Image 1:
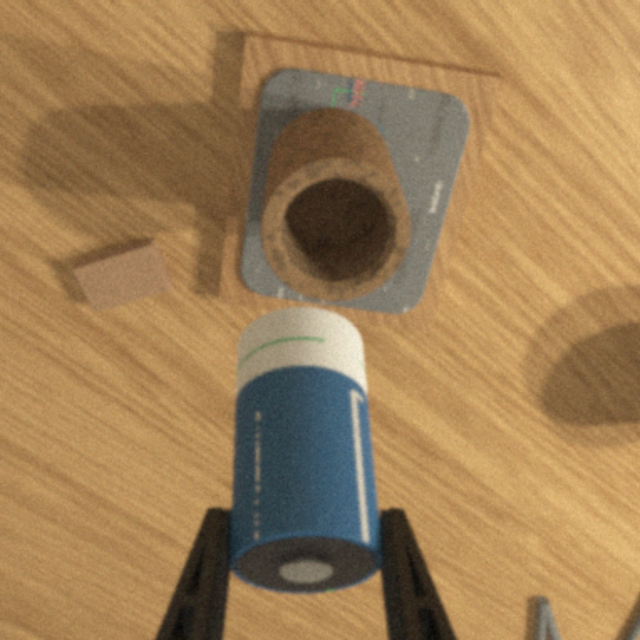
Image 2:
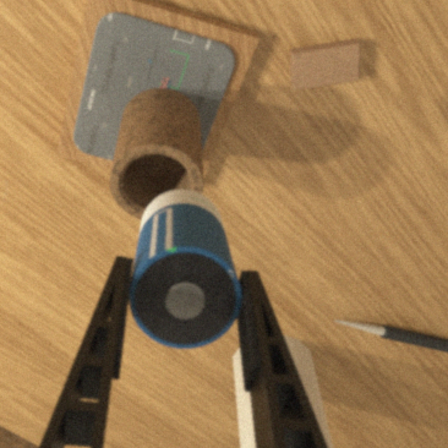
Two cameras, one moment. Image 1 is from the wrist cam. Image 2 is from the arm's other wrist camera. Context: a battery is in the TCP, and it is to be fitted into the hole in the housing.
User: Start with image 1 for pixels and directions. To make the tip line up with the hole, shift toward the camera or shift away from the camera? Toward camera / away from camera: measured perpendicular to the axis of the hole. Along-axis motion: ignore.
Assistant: toward
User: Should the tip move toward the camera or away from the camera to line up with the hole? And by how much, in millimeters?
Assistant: toward, 12.5 mm
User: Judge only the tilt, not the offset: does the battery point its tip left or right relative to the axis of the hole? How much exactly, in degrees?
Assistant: left, 1°
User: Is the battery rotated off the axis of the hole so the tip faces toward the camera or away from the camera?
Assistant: toward
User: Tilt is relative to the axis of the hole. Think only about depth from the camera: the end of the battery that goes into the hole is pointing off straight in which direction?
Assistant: Toward the camera
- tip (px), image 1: [299, 348]
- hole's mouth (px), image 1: [335, 234]
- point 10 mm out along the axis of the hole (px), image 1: [336, 247]
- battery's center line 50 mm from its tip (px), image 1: [304, 520]
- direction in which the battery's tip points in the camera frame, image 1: [-0.02, -0.81, 0.59]
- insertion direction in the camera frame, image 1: [0.01, -0.57, 0.82]
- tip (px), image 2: [181, 228]
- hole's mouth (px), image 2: [156, 185]
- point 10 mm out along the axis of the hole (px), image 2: [155, 197]
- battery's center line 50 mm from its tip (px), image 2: [184, 283]
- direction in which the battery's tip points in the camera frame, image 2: [0.00, -0.26, 0.96]
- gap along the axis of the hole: 46.8 mm
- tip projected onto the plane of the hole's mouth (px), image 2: [182, 165]
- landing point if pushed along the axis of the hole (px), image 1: [300, 273]
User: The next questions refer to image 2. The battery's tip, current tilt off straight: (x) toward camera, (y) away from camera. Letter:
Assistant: y
